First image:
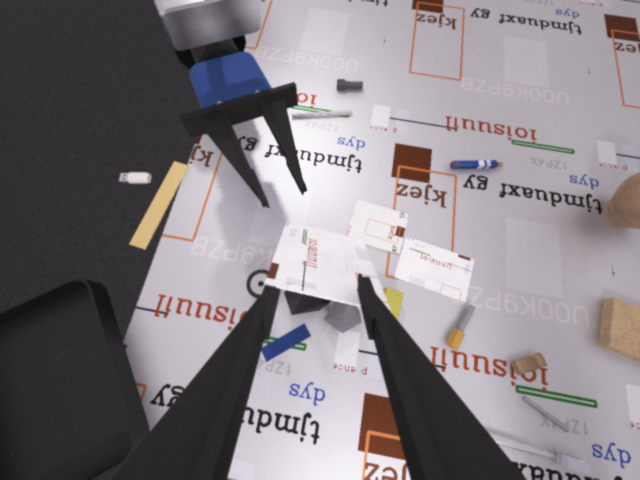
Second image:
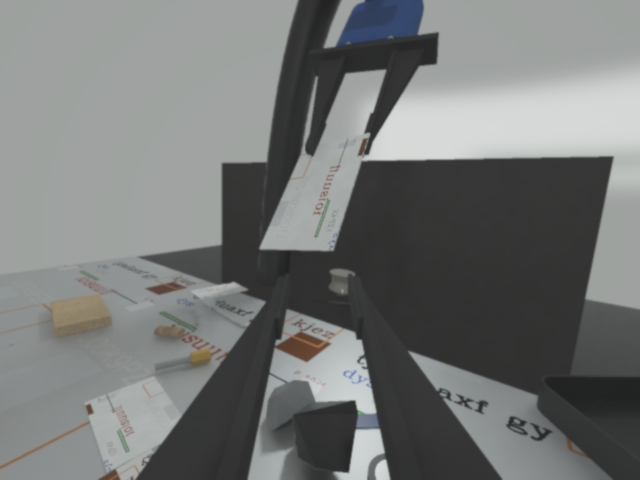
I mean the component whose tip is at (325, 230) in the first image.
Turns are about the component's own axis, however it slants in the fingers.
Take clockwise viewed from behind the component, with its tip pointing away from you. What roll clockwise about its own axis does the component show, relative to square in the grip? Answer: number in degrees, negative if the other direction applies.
+15
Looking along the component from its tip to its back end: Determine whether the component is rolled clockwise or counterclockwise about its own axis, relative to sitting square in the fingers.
Counterclockwise
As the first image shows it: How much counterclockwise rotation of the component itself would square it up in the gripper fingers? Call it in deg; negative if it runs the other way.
+15
